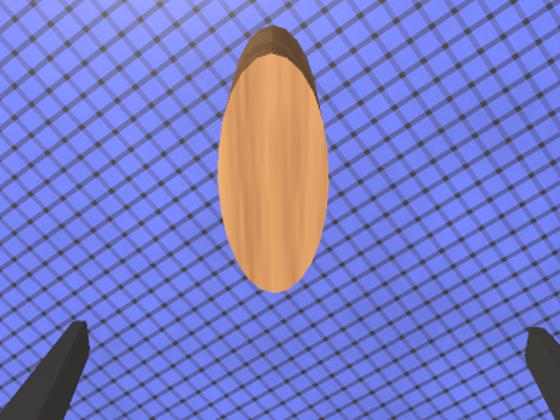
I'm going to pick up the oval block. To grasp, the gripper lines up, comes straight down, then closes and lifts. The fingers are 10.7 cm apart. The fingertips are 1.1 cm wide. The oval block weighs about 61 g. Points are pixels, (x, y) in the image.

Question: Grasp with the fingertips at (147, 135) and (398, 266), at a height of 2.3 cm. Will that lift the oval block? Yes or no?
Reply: Yes
